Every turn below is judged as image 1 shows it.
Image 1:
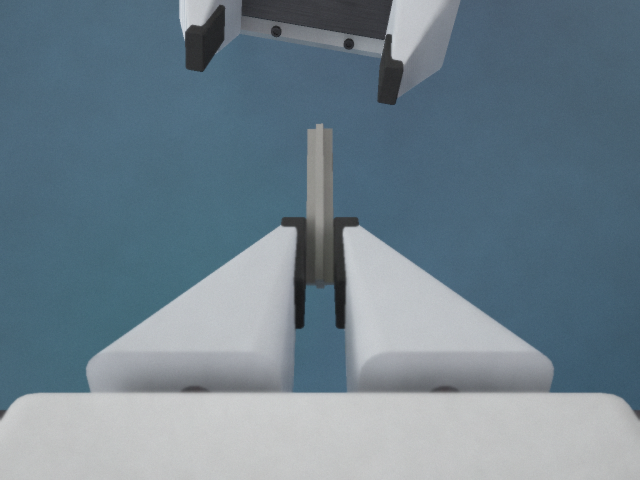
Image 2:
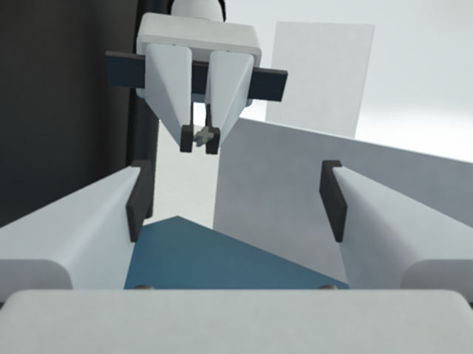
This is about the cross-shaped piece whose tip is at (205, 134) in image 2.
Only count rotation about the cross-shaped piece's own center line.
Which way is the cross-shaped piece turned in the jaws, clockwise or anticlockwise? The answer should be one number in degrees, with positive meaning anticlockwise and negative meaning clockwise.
+2.7

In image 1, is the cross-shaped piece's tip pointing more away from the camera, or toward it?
Away
